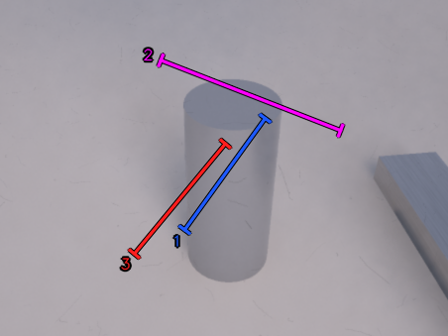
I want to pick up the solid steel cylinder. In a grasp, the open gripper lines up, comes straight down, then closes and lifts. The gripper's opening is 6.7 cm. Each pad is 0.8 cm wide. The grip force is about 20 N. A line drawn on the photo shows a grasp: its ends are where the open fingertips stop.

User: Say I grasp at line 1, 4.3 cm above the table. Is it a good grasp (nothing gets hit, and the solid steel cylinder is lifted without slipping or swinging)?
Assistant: Yes.
